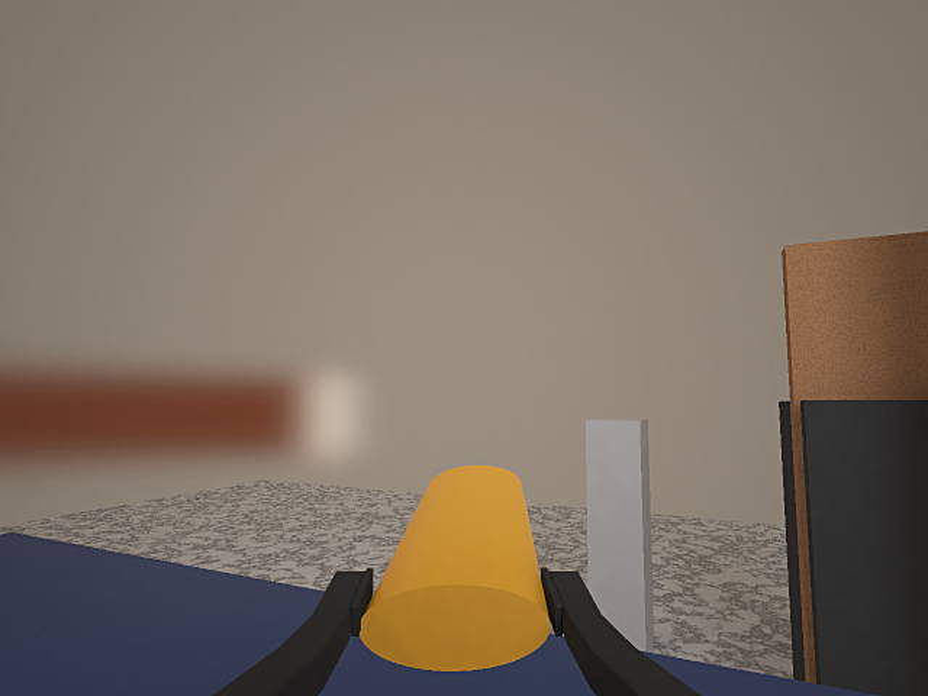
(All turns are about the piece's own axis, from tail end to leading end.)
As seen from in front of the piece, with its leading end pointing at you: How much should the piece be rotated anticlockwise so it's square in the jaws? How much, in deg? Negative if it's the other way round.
4

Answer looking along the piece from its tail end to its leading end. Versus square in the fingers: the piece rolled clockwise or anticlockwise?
anticlockwise
